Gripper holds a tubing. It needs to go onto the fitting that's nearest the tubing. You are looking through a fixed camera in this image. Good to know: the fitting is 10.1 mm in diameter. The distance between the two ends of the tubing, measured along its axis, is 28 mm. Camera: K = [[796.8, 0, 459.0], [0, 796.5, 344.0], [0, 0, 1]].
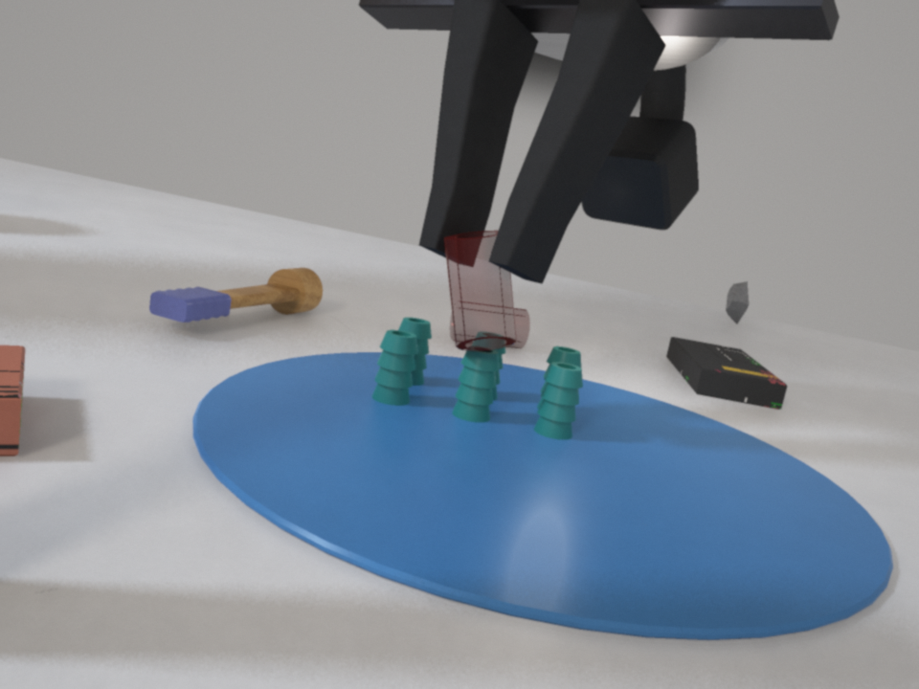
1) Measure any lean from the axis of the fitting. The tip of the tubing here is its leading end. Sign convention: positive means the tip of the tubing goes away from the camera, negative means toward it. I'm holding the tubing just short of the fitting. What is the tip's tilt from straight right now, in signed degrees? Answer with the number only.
3
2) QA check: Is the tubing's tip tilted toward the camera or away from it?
The tip is tilted 3° away from the camera.
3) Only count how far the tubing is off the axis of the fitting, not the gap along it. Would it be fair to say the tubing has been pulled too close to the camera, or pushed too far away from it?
pulled
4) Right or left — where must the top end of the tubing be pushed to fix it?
It must be pushed to the right.
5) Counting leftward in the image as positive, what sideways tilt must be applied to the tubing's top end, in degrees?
-15°
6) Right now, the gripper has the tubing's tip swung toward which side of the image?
Right
